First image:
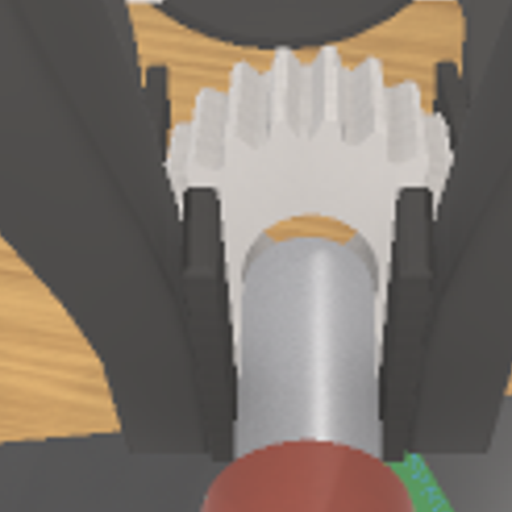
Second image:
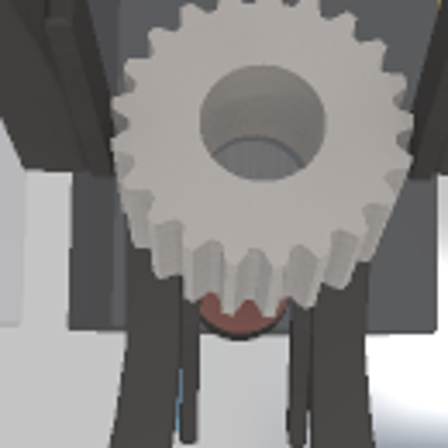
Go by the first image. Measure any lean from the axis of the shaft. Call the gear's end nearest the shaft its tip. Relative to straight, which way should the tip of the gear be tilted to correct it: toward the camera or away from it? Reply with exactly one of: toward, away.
away
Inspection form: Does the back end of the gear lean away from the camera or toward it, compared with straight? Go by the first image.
The back end leans 8° away from the camera.
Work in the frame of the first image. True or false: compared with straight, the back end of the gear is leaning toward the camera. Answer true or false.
false
